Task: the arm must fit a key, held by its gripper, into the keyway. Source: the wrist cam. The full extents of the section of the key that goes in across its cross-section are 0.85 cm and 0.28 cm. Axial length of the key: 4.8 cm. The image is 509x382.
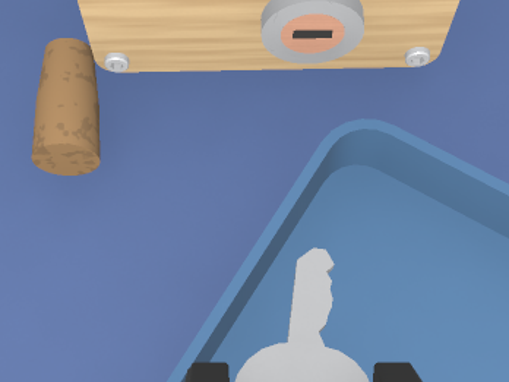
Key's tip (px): (318, 251)
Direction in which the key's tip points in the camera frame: [0.13, -0.95, 0.29]
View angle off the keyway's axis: 55 degrees
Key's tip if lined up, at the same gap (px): (320, 254)
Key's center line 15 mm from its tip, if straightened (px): (321, 320)
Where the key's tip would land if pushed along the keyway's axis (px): (310, 29)

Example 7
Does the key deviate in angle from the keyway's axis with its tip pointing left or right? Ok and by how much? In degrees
Right, 8 degrees

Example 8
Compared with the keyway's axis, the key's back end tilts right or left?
Left

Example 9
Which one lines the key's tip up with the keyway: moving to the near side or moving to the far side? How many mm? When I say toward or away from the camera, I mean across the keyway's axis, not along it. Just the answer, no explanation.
Far side, 2 mm
